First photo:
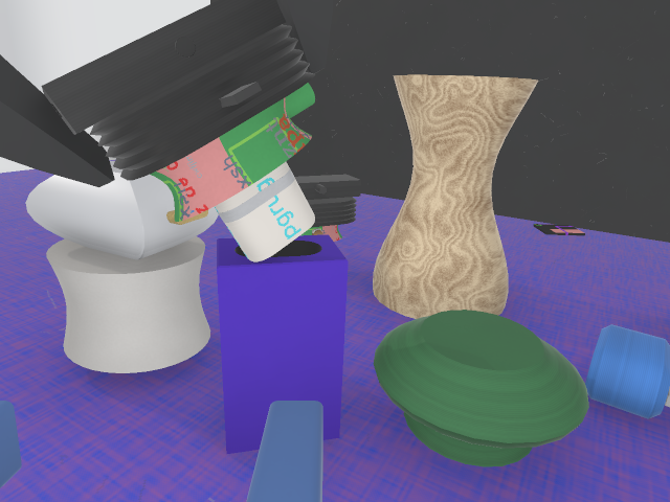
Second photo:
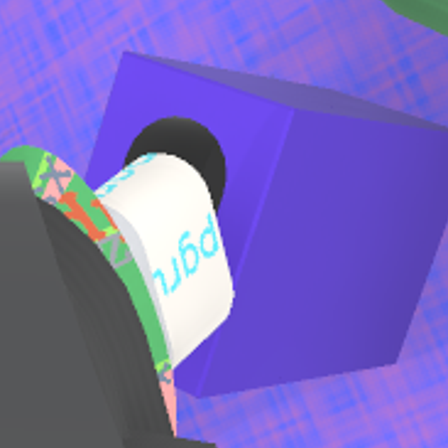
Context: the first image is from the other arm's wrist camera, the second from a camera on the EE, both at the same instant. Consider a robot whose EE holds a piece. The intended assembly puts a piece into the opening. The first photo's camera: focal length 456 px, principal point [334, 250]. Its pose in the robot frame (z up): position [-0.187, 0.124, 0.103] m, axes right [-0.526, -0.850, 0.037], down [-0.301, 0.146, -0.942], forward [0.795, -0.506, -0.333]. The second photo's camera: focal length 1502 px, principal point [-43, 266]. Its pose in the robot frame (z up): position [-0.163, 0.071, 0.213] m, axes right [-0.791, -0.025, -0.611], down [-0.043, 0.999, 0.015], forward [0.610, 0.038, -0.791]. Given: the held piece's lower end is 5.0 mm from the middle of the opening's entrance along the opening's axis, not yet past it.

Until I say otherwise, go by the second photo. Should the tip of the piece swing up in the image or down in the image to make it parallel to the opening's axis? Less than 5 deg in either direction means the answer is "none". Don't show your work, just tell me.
down
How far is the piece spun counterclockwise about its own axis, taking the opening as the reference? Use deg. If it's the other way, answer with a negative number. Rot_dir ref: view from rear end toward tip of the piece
19
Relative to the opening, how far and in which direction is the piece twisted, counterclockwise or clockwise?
It's twisted 19° counterclockwise.
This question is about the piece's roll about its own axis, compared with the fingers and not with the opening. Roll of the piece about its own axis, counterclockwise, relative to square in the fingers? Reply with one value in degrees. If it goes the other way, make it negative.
22
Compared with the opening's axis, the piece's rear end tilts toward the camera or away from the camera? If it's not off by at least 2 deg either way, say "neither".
away
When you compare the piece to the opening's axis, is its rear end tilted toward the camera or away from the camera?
away
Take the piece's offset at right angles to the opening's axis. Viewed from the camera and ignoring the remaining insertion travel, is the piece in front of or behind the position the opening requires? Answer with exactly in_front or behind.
in_front
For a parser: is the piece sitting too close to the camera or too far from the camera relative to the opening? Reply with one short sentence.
It is too close to the camera.
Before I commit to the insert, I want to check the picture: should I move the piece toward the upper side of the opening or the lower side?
Move it toward the upper side in the picture.
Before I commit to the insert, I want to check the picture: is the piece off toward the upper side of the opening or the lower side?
It's off toward the lower side in the picture.
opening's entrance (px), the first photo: [279, 248]
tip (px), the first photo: [283, 238]
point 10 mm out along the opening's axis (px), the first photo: [279, 214]
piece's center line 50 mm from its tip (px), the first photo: [176, 57]
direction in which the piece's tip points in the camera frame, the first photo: [0.42, 0.79, 0.44]
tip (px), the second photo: [183, 238]
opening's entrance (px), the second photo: [158, 221]
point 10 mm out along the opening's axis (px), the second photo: [113, 220]
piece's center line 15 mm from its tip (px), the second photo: [106, 304]
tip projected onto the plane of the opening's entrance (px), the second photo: [205, 238]
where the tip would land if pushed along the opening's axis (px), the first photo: [283, 256]
